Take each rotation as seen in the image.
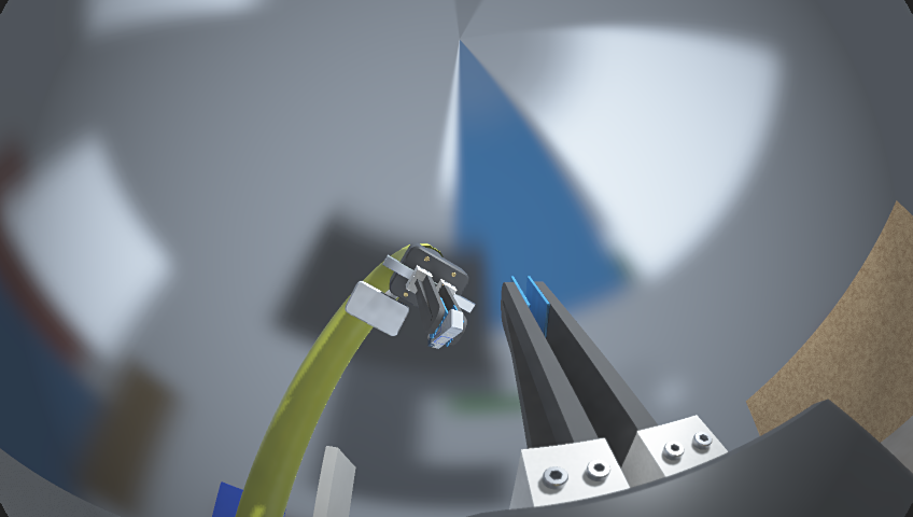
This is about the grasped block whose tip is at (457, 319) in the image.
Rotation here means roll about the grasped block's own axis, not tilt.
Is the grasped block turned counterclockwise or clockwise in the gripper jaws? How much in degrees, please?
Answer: 13° counterclockwise
